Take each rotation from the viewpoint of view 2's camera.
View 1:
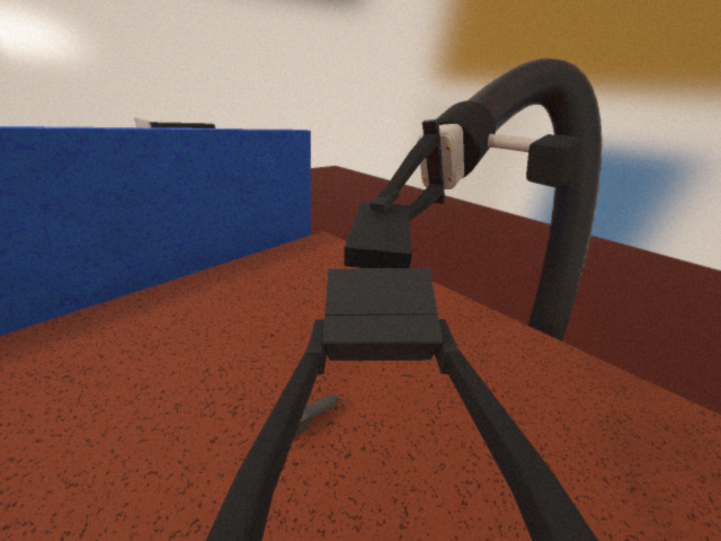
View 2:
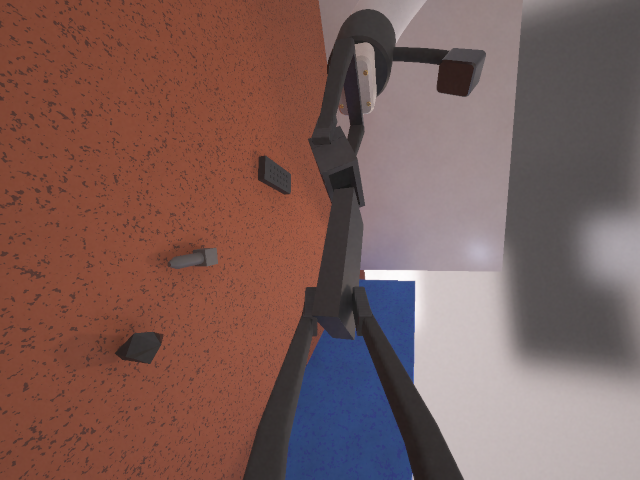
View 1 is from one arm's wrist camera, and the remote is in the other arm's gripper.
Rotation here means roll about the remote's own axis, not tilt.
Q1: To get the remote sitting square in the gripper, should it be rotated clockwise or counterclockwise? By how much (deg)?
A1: 17 degrees clockwise
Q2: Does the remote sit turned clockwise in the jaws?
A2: No
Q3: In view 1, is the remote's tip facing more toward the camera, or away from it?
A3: Toward
